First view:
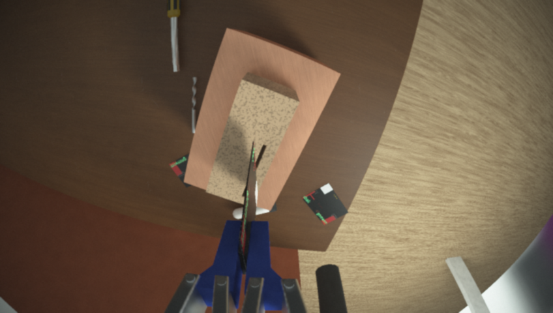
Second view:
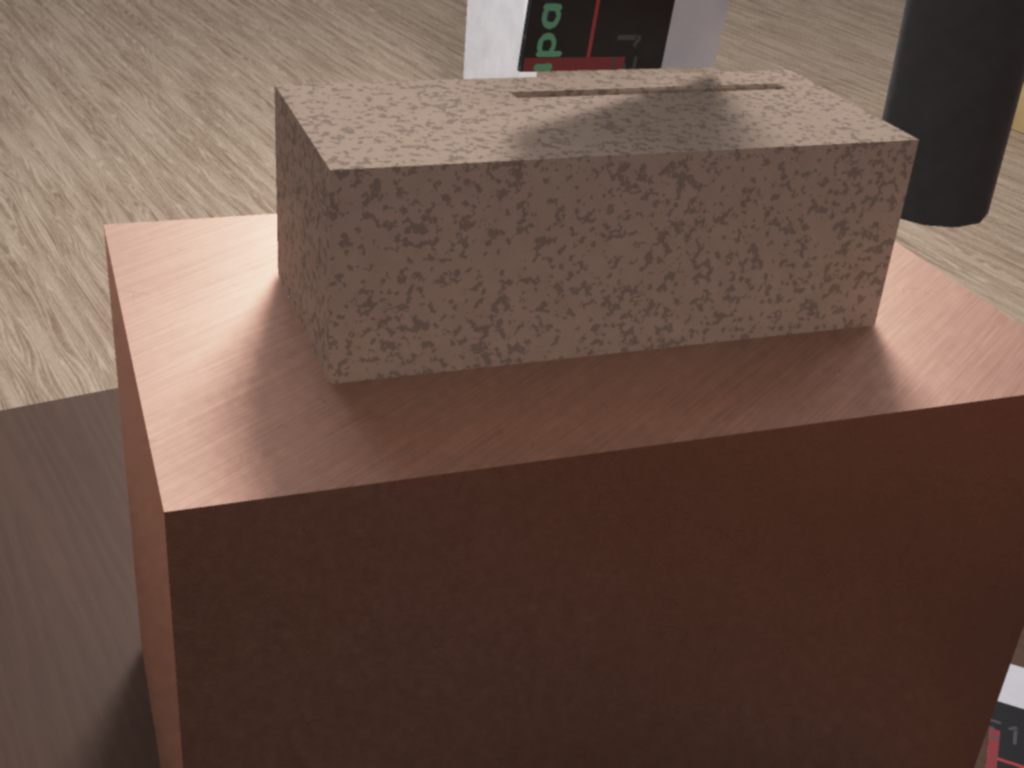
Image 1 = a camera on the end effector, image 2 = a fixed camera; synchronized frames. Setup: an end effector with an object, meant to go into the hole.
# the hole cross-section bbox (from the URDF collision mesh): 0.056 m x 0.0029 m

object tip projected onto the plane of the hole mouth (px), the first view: (255, 166)
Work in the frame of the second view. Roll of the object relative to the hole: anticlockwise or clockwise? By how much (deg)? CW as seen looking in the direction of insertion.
anticlockwise, 22.1°
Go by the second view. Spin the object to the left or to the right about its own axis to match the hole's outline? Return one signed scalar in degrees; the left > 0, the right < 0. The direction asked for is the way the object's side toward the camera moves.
22.1
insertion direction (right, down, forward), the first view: [0.00, -0.49, 0.87]
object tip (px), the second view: (622, 69)
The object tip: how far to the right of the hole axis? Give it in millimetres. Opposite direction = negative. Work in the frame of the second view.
-6.2
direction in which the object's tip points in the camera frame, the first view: [0.00, -0.58, 0.81]
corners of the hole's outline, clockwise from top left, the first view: (262, 144), (266, 145), (244, 197), (241, 196)
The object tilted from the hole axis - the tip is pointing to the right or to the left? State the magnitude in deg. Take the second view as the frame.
left, 4.2°
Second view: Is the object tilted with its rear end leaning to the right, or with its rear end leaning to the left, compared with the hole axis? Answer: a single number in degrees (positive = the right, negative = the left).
4.2
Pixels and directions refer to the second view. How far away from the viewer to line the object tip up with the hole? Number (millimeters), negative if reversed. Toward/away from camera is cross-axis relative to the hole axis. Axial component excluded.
3.1
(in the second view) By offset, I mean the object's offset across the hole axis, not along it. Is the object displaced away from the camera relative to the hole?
No
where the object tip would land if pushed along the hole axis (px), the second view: (620, 91)
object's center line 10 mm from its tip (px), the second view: (633, 15)
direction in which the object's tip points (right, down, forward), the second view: [-0.16, 0.90, 0.42]
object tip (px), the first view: (255, 169)
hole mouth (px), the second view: (653, 90)
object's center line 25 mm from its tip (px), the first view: (253, 190)
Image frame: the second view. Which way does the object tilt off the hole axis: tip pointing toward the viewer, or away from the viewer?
toward
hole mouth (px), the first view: (252, 172)
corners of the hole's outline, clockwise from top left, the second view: (513, 92), (776, 84), (784, 88), (518, 97)
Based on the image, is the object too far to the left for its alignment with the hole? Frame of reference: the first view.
No
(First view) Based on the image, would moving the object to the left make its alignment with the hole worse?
No
